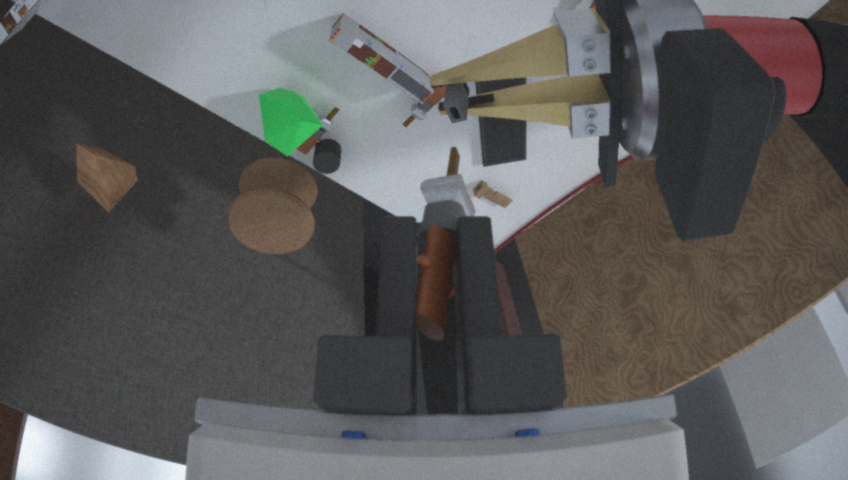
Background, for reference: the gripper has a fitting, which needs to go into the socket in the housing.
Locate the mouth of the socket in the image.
(455, 113)
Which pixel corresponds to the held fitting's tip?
(455, 152)
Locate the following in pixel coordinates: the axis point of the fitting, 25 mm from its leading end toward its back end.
(447, 208)
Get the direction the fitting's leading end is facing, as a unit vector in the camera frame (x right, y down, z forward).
[0.15, -0.80, 0.58]
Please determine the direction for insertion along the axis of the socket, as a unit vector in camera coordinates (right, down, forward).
[0.13, -0.81, 0.57]
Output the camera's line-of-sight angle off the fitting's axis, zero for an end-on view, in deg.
42
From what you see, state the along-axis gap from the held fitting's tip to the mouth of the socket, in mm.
27.9
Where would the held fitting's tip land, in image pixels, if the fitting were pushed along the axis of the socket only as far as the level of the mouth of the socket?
(461, 104)
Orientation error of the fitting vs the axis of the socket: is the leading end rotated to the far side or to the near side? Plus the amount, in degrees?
1° to the far side
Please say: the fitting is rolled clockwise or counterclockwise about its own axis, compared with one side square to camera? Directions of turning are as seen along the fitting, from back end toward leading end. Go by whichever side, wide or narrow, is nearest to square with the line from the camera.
Counterclockwise
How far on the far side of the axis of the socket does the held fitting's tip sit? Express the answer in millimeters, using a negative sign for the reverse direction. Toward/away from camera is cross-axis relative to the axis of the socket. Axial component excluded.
-4.9
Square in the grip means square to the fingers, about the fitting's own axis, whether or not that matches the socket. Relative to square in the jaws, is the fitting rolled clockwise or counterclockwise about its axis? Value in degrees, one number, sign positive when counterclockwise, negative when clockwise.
+21
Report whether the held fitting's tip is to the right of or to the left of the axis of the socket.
Right
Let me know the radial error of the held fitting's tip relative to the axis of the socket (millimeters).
5.2
